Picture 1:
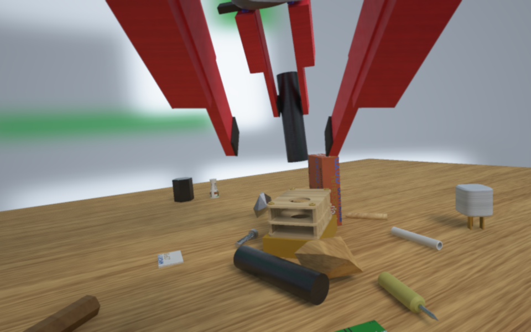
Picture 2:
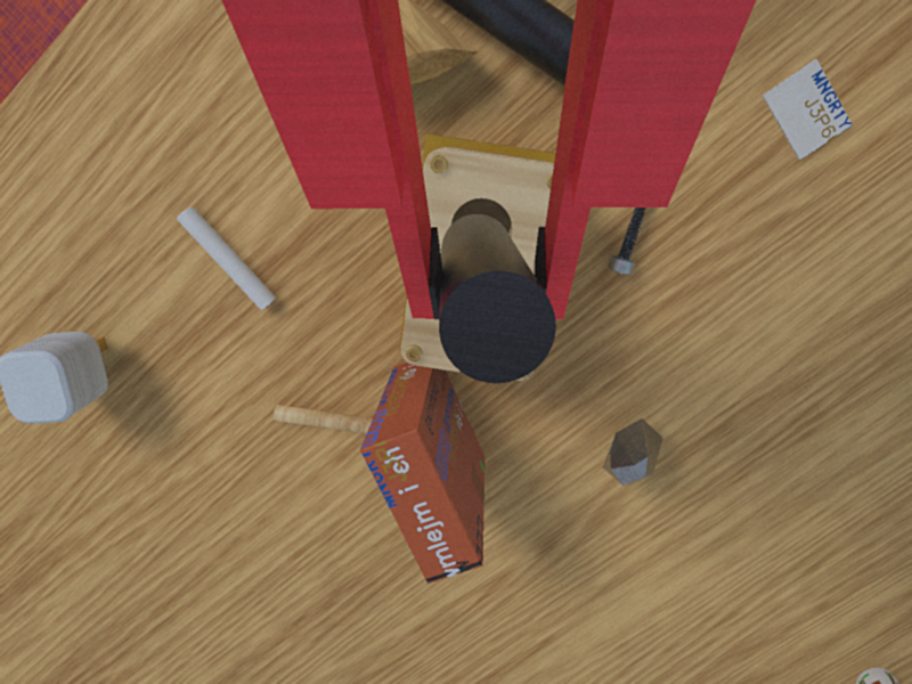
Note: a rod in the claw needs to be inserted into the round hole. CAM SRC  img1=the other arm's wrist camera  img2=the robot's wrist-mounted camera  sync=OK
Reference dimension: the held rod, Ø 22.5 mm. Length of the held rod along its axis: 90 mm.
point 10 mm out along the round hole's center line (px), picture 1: (298, 190)
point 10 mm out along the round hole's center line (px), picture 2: (480, 233)
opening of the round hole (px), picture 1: (299, 199)
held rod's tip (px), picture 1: (298, 160)
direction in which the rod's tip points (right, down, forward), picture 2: [-0.02, -0.30, 0.95]
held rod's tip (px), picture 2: (476, 249)
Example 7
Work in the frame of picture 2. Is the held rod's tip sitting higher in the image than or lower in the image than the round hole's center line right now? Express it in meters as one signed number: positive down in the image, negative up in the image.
0.0005
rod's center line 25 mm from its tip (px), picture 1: (295, 137)
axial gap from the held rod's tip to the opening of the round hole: 0.0419 m
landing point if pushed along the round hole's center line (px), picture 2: (478, 230)
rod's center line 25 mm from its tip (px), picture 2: (480, 264)
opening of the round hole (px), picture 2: (481, 229)
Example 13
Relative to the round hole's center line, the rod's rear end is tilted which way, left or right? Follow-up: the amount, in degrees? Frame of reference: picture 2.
4° right
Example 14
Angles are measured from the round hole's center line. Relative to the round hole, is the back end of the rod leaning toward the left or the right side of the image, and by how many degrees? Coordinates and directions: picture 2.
Toward the right side, 4 degrees
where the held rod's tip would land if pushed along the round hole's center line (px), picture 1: (300, 199)
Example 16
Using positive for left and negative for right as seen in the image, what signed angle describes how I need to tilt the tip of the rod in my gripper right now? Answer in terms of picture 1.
4°
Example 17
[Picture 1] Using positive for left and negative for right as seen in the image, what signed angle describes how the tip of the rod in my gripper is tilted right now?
-4°
